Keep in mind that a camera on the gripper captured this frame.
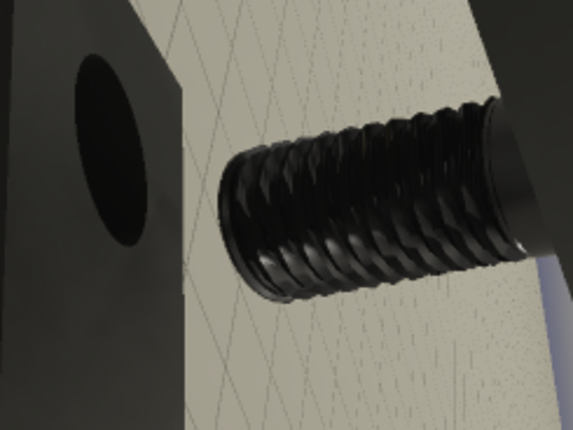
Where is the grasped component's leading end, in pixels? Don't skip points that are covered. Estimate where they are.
(262, 227)
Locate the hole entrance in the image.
(113, 151)
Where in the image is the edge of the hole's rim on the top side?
(95, 54)
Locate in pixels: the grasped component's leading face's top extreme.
(244, 151)
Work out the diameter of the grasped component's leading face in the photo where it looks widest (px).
155
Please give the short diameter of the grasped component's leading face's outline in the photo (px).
84
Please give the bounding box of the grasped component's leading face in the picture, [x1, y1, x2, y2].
[214, 151, 305, 302]
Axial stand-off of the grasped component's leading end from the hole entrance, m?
0.0046 m
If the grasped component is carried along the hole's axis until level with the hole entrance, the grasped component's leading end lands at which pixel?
(189, 234)
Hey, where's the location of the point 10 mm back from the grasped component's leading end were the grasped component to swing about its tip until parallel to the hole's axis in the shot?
(420, 211)
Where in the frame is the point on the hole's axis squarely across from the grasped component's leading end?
(198, 143)
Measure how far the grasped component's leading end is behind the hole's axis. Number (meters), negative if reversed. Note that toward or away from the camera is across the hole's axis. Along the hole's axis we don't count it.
0.0115
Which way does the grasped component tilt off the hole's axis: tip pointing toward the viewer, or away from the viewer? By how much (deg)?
20° away
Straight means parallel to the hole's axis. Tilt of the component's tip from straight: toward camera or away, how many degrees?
Away, 20°
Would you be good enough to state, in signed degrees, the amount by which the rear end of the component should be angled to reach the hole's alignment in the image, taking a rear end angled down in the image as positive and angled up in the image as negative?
+5°
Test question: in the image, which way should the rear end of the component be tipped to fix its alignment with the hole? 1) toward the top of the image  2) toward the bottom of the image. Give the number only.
2
